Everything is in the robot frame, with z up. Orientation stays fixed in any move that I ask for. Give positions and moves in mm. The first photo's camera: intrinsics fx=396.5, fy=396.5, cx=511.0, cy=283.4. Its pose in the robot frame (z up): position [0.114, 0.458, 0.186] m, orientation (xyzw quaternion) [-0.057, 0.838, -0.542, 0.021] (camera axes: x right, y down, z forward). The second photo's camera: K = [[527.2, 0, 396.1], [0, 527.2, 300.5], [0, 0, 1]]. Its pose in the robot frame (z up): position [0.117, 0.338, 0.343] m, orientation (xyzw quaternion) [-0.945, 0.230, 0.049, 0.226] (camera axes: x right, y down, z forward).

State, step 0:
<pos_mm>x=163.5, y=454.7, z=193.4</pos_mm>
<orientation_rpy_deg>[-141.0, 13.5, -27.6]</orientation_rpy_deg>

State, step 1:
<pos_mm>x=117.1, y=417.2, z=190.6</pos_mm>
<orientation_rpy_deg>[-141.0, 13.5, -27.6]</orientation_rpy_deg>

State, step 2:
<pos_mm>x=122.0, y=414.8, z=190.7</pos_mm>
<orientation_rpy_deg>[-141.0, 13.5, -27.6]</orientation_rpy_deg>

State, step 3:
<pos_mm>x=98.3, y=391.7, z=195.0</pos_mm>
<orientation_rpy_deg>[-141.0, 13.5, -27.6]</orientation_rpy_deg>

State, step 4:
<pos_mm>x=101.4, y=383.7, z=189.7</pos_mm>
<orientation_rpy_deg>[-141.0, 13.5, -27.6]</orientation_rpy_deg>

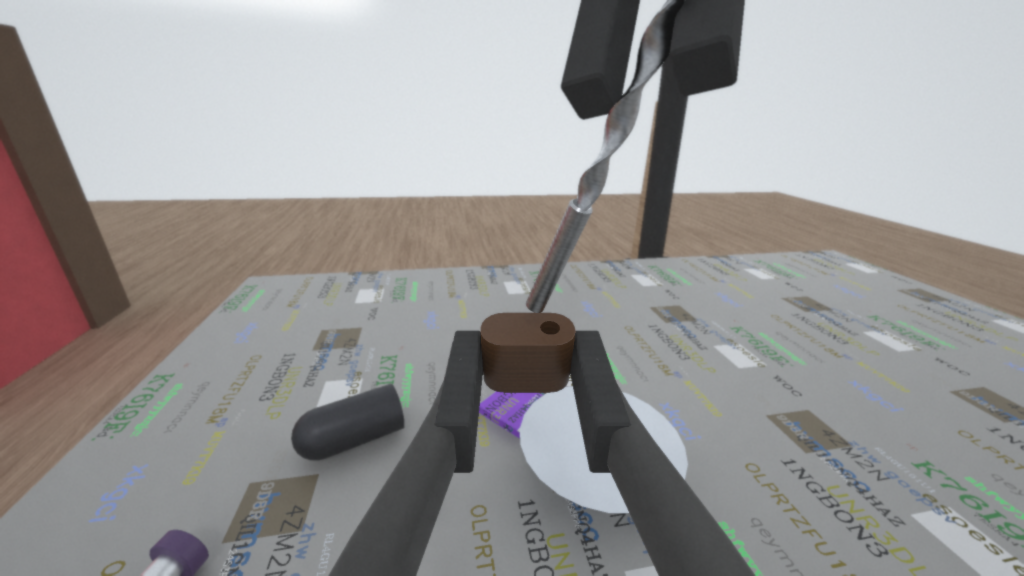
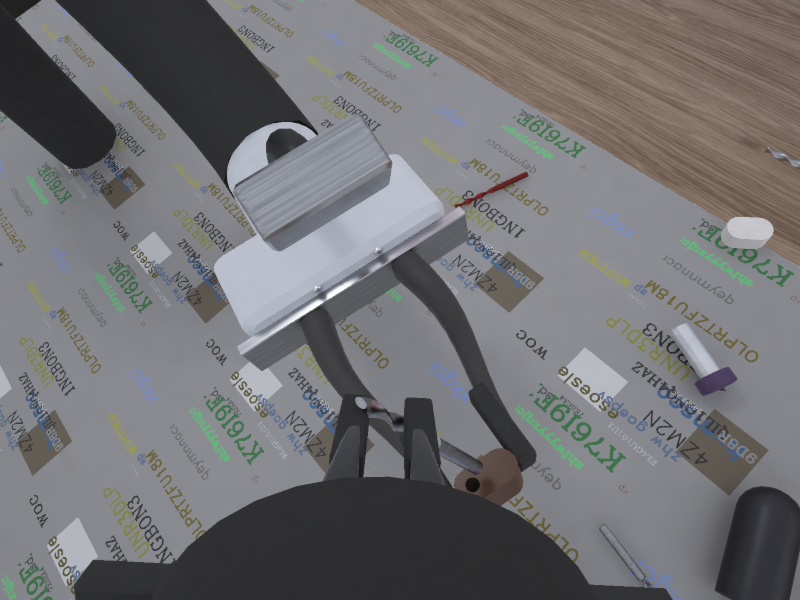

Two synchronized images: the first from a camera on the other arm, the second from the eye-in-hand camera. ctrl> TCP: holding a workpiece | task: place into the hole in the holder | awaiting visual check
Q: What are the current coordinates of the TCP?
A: x=101.4, y=383.7, z=189.7
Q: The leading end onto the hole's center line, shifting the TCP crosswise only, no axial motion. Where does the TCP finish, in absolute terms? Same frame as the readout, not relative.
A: x=96.8, y=382.0, z=190.1
